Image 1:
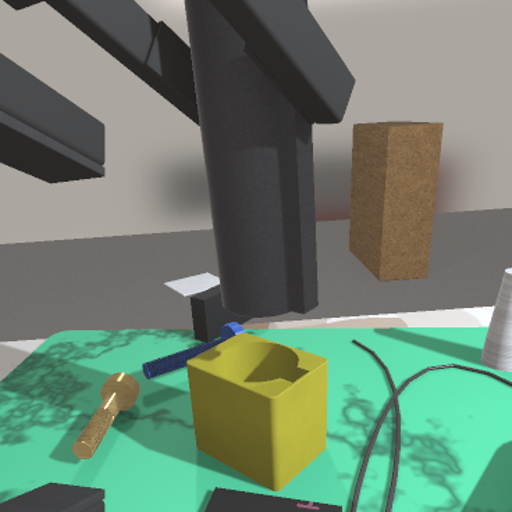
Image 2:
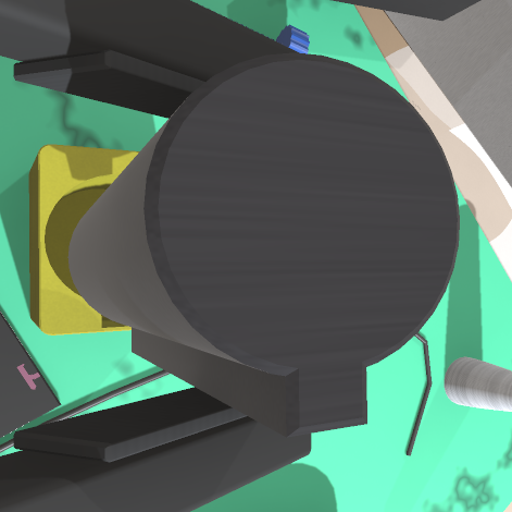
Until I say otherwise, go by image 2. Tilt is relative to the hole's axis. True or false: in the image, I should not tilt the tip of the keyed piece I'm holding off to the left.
False
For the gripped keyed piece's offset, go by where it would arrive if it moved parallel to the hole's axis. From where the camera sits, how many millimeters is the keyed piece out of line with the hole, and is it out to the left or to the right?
1.9 mm, to the right
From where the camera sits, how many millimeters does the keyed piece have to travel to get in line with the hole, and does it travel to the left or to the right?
1.9 mm, to the left
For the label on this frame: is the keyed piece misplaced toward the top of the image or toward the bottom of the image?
Bottom
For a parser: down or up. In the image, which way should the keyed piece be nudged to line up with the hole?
up
